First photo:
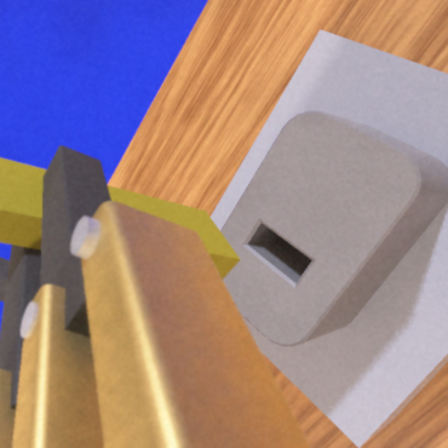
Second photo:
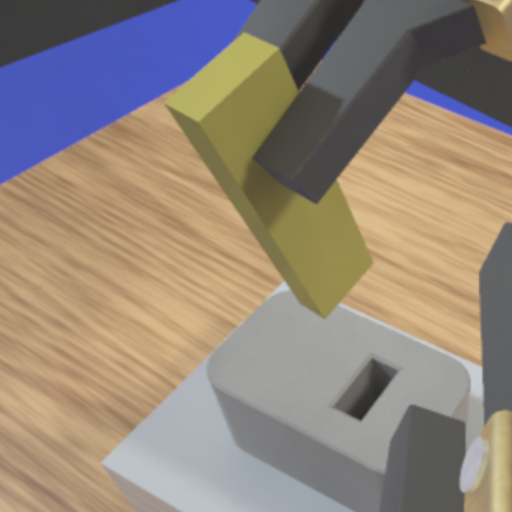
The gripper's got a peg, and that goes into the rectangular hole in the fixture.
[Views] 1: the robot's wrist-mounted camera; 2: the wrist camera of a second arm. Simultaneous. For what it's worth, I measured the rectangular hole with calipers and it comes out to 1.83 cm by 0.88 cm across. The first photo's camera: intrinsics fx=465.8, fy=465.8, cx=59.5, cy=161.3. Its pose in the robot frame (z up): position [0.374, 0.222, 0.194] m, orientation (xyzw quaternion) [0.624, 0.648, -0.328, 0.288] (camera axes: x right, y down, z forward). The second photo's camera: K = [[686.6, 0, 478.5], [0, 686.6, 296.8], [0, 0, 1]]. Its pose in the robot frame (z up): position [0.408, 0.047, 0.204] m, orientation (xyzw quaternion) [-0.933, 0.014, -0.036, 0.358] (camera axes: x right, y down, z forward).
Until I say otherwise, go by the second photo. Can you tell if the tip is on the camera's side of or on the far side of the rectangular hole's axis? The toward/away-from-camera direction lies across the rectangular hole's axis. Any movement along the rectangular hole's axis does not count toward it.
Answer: far side

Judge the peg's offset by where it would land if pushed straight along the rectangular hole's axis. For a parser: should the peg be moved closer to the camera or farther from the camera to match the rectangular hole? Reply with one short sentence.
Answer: It should be moved closer to the camera.

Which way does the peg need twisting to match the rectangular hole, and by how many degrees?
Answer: Counterclockwise, 8°

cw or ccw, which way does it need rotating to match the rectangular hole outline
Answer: ccw

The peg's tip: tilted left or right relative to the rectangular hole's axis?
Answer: right

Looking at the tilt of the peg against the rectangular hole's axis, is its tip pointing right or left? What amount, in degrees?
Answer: 12° right

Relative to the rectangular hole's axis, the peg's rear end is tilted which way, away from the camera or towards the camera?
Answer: towards

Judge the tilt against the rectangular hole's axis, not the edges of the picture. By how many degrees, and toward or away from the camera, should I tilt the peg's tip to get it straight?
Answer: 10 degrees, toward the camera.
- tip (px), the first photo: (213, 244)
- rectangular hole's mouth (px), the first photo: (276, 252)
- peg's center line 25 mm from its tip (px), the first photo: (133, 227)
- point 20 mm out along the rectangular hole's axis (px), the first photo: (241, 256)
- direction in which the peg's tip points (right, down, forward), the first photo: [0.87, 0.24, 0.43]
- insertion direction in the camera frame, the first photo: [0.78, 0.07, 0.62]
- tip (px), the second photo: (337, 283)
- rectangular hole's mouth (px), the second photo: (366, 386)
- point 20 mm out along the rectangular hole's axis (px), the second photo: (361, 339)
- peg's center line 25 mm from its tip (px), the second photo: (300, 217)
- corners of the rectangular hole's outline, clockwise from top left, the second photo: (371, 355), (399, 368), (361, 419), (332, 405)
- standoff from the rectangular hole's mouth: 37.3 mm
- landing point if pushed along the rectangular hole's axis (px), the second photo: (350, 379)
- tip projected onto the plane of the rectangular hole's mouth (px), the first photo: (284, 239)
